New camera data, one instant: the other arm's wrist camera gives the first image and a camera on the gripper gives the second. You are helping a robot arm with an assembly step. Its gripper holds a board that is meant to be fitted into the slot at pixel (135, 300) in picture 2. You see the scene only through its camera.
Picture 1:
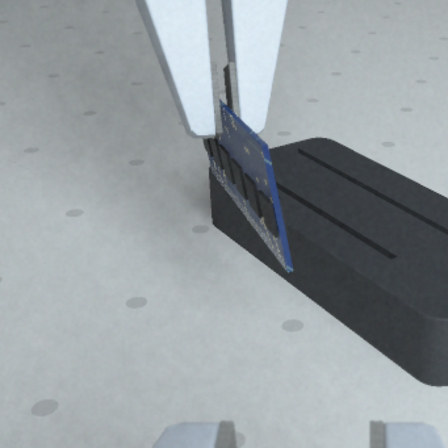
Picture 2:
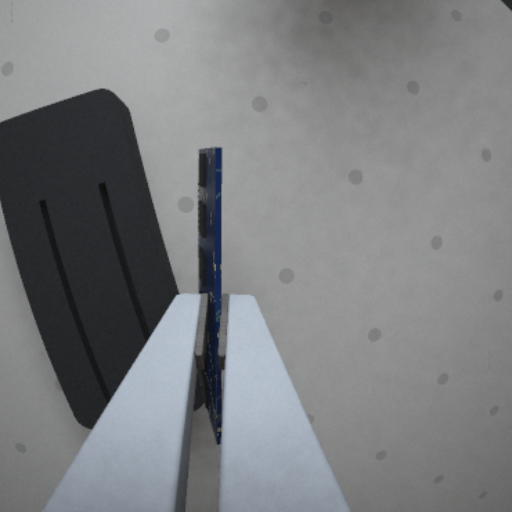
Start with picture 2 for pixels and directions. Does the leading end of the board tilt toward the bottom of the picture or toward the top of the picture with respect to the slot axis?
up
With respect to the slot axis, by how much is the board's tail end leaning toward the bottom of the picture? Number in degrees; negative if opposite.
+5
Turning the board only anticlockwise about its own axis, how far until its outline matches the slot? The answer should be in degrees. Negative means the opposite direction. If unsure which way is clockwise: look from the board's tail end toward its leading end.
+15
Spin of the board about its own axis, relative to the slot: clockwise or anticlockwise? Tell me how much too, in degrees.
15° clockwise
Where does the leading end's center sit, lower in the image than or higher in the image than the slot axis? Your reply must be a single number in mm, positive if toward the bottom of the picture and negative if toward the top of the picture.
-10
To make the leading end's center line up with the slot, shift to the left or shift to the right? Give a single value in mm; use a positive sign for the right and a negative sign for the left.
-23
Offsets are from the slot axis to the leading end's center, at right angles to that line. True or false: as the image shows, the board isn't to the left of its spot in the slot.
True
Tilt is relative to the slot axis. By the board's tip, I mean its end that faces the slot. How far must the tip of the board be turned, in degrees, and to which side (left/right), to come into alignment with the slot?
8 degrees, right
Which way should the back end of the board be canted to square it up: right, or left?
It should be canted left.
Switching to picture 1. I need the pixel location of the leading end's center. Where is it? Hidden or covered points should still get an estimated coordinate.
(246, 214)
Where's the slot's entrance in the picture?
(309, 205)
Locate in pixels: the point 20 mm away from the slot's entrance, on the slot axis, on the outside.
(308, 147)
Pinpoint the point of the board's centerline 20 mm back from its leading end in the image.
(233, 153)
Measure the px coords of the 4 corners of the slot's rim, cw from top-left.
(239, 164), (245, 163), (395, 255), (388, 257)
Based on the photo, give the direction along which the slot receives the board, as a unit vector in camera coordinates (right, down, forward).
[-0.03, 0.90, 0.44]
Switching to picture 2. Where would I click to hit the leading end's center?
(200, 277)
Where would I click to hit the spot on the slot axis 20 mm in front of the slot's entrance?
(124, 317)
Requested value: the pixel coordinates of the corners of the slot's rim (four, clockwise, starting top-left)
(98, 186), (105, 184), (174, 400), (167, 401)
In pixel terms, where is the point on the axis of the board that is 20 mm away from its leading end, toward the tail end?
(209, 297)
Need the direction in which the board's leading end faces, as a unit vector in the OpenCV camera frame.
[-0.24, -0.08, 0.97]
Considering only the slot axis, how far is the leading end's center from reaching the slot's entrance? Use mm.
5 mm
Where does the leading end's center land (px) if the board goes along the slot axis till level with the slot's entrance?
(201, 273)
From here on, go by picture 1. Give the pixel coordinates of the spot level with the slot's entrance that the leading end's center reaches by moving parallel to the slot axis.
(247, 230)
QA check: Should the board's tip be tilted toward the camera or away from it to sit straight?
The tip should be tilted 2° away from the camera.
